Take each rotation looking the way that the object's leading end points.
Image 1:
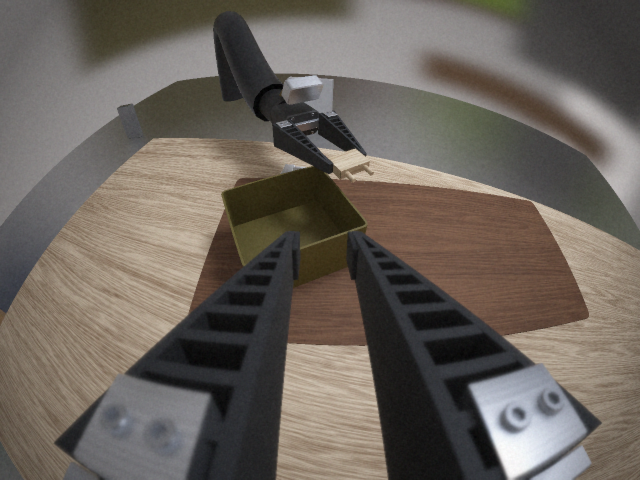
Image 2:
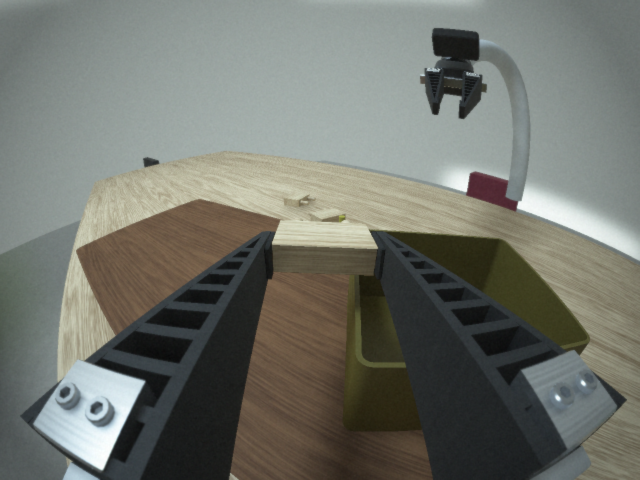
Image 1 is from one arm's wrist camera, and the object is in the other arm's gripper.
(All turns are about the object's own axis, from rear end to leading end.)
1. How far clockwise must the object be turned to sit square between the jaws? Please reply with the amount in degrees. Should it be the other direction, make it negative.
-3
